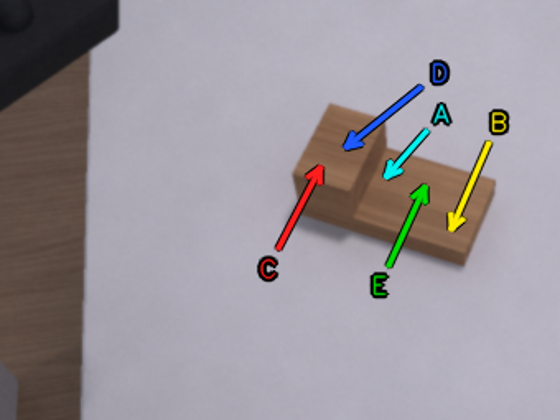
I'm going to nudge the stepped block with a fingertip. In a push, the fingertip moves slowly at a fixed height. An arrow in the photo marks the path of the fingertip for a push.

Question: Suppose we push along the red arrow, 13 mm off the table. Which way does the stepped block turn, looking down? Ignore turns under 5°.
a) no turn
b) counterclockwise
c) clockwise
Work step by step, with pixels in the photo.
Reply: The push goes from (278, 248) to (320, 168).
In the photo, it goes mostly up.
The center of mass is at (376, 183).
The push's line passes left of the center of mass.
Pushing up, left of the center of mass, turns it clockwise.
Answer: c
